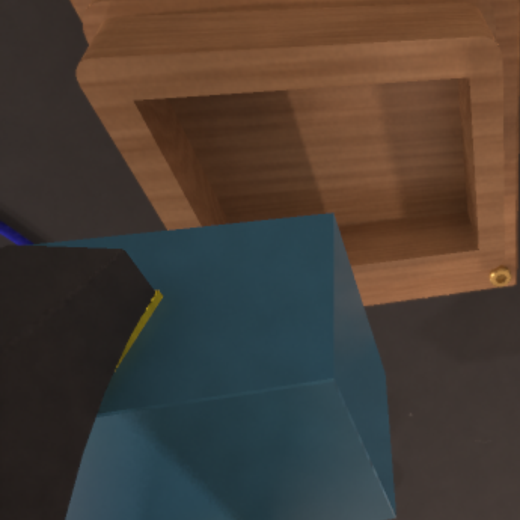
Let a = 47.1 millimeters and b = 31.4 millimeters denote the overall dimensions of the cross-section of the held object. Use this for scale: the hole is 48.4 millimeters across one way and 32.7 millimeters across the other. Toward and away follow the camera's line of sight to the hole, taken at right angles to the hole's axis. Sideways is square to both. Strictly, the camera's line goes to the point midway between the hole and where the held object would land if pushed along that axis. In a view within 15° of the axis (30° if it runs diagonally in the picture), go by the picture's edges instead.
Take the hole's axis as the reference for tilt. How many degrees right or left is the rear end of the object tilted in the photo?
2° left.

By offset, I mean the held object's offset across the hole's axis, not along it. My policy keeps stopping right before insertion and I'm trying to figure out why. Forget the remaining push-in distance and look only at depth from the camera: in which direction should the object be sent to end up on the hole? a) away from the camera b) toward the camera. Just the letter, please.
b

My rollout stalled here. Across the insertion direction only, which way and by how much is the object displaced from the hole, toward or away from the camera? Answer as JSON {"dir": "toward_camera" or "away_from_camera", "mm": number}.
{"dir": "away_from_camera", "mm": 10}

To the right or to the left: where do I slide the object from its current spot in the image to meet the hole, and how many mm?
To the right, 19 mm

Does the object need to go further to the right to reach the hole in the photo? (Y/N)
Y
